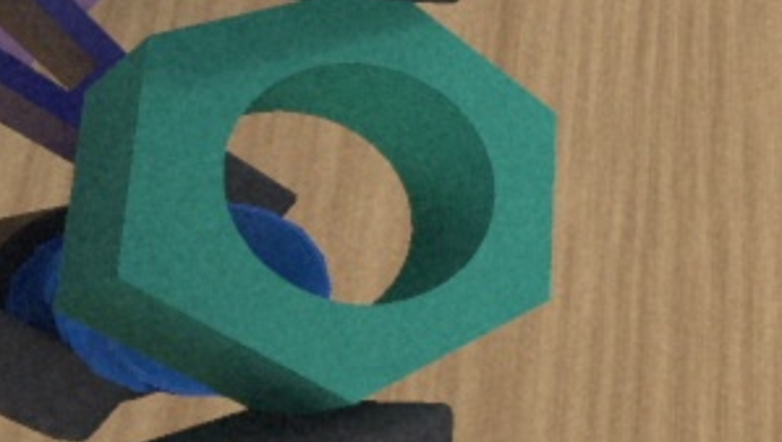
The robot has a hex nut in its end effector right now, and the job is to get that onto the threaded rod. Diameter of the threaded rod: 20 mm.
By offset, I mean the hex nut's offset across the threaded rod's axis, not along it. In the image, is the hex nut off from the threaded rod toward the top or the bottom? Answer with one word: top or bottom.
top
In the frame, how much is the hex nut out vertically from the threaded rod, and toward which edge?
7 mm, toward the top edge
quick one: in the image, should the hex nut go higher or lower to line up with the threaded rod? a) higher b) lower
b
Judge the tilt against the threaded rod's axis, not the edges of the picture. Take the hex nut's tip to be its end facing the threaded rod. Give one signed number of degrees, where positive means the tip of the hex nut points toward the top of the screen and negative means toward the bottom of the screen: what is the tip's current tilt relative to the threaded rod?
-8
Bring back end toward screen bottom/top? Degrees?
Toward screen bottom, 8°
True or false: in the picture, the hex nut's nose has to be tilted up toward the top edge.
True
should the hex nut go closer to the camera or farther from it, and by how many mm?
closer to the camera, 1 mm
